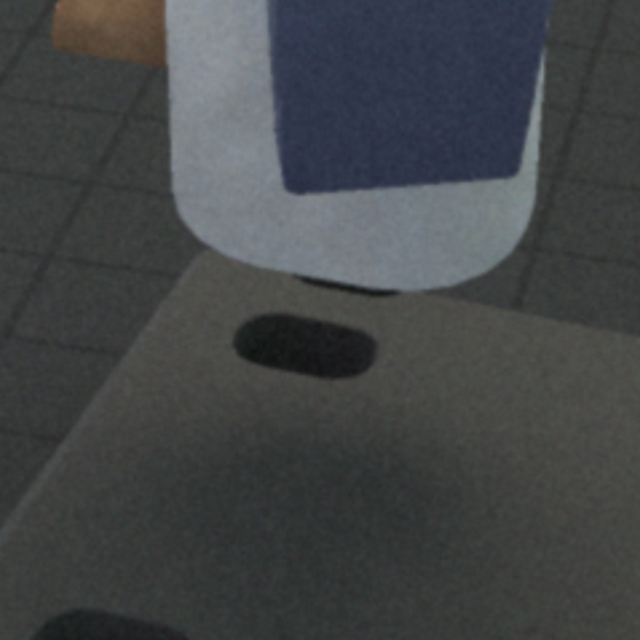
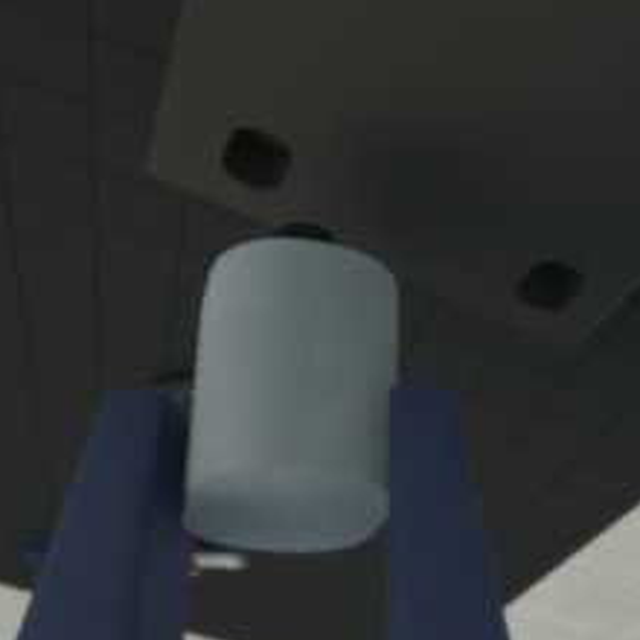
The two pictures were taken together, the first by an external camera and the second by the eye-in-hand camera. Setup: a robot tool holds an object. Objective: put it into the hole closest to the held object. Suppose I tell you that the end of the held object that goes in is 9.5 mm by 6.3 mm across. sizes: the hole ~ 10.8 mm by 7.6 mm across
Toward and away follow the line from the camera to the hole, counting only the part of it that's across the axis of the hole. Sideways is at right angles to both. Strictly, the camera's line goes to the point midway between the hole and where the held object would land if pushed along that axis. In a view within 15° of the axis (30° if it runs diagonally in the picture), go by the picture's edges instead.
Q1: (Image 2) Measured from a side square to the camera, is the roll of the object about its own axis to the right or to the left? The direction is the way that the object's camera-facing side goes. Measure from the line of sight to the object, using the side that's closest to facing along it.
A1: Right
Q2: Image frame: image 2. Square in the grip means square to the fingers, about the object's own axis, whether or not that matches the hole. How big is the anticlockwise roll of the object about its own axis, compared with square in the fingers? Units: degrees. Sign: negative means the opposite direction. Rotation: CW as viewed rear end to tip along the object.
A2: -22
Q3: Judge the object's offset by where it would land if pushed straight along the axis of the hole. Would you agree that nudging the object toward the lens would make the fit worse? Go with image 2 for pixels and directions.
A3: Yes
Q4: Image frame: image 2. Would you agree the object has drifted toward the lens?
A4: Yes
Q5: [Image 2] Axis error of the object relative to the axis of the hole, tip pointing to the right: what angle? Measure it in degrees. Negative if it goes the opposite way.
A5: -12
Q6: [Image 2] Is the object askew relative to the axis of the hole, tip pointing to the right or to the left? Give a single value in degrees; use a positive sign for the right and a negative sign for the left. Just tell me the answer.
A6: -12
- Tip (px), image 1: (353, 263)
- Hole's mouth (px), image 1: (305, 345)
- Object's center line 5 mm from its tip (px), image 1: (354, 210)
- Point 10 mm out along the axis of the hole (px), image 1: (312, 228)
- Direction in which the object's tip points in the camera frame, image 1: [0.01, 0.72, 0.69]
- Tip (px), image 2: (301, 246)
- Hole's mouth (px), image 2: (257, 161)
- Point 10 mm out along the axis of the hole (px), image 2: (232, 226)
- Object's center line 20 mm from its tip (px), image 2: (292, 408)
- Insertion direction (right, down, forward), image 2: [0.17, -0.87, 0.46]
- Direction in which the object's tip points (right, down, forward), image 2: [-0.03, -0.91, 0.40]
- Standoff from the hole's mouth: 12.5 mm
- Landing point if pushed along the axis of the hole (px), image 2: (329, 161)
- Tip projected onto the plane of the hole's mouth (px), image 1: (343, 412)
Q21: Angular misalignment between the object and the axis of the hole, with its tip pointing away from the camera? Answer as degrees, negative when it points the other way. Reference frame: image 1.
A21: 12
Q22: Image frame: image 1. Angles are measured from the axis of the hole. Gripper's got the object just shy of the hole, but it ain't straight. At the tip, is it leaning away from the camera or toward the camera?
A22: Away
